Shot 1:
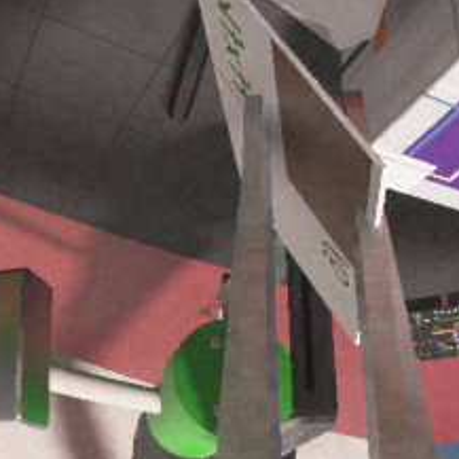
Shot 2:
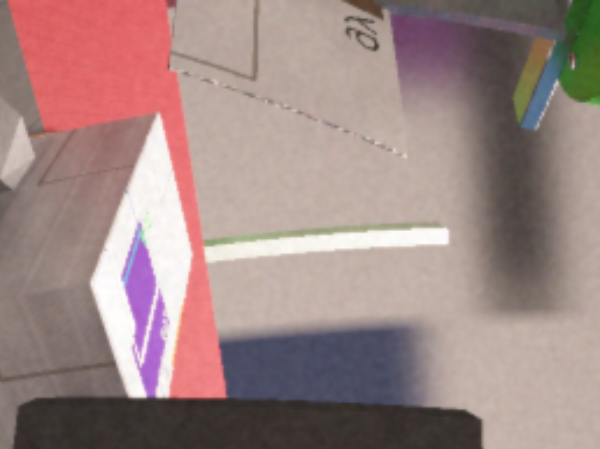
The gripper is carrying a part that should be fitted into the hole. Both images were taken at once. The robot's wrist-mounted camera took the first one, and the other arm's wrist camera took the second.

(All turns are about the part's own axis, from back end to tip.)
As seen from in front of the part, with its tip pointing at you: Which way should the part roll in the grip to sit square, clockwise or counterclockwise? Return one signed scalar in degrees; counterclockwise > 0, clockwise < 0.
30
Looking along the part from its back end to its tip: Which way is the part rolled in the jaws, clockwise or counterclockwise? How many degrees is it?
counterclockwise, 30°
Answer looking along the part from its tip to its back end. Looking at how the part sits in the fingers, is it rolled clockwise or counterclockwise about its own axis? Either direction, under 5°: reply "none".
clockwise
